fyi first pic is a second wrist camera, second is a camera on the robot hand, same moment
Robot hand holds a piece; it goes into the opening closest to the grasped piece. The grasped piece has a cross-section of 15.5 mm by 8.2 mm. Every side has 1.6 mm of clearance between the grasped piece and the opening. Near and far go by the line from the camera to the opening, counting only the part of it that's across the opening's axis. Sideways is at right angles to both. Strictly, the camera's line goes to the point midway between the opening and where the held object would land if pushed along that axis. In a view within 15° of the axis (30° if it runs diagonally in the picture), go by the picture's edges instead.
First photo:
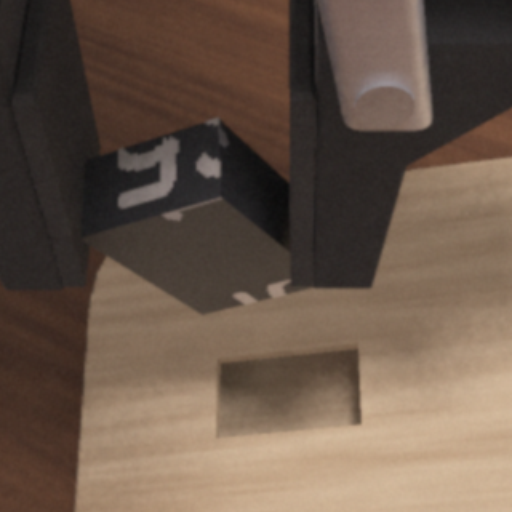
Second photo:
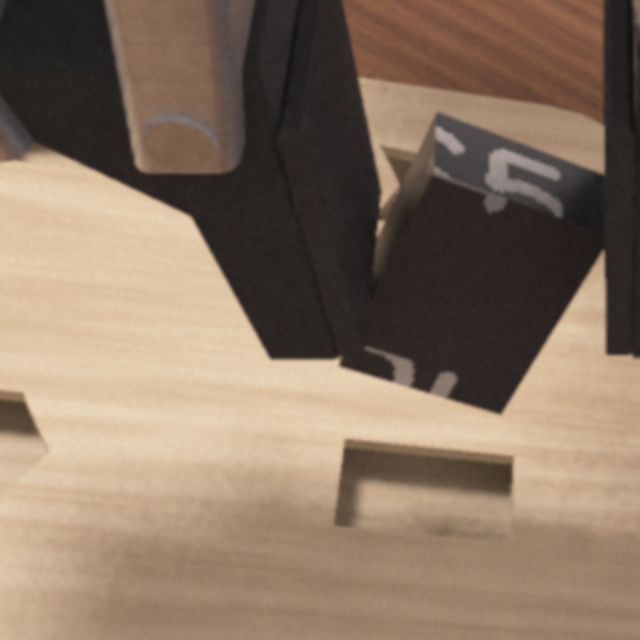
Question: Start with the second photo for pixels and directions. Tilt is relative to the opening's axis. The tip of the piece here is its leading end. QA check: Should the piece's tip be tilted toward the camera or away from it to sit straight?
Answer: The tip should be tilted 8° away from the camera.
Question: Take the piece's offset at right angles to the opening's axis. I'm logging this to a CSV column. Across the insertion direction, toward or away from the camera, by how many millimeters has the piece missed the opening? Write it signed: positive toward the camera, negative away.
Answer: 3.3
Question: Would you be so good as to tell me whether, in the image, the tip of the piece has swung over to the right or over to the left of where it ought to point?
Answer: It has swung 15° over to the left.
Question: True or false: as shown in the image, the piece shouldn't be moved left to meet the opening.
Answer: True
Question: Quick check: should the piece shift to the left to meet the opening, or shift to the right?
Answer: It should shift to the right.
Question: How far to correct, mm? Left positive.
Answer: -2.3 mm
